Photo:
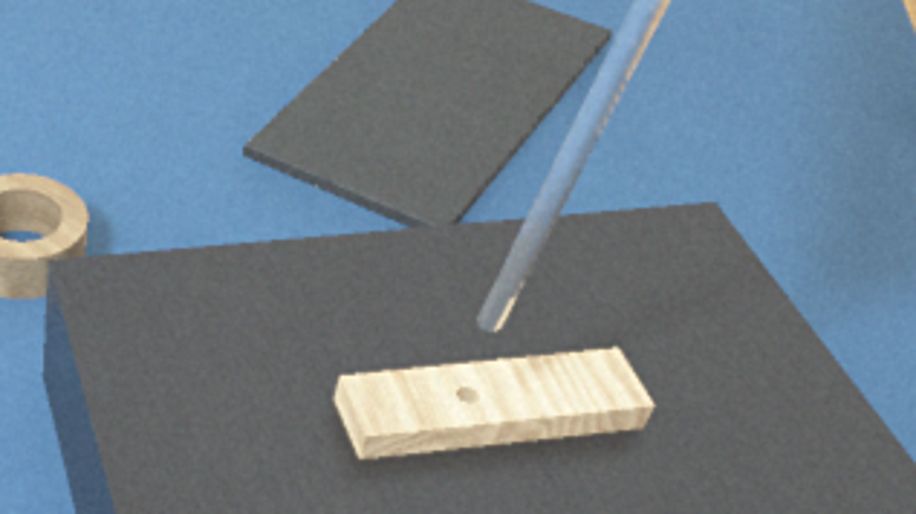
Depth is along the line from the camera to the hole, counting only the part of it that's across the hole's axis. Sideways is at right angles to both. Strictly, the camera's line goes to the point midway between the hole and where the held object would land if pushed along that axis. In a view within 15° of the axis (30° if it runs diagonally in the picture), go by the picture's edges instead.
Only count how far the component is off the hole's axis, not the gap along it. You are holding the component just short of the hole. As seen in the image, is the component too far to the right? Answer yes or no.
No

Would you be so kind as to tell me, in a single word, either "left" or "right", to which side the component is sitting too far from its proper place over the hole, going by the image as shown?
left

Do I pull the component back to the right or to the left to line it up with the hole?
right

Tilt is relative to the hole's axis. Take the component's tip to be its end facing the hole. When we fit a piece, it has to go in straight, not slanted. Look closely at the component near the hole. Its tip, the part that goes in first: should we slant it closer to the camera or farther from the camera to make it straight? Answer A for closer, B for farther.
A

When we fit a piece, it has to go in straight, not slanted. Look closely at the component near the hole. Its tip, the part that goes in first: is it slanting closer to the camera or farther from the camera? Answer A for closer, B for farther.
B

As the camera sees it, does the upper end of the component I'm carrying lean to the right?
Yes

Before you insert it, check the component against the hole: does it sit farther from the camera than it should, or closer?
Closer
